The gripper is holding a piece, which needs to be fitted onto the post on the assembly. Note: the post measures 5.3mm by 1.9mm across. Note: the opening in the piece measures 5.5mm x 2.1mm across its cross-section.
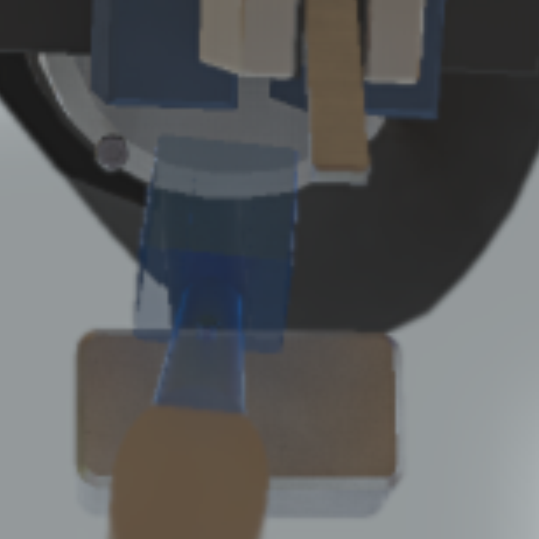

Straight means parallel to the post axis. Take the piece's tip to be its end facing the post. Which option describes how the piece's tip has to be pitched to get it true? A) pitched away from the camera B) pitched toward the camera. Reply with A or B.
B
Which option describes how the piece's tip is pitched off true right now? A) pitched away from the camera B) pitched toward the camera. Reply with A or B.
A
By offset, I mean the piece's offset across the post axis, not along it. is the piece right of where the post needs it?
no
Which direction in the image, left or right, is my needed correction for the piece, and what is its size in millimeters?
Right, 11 mm
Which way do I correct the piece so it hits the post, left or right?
right
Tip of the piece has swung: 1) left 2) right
2
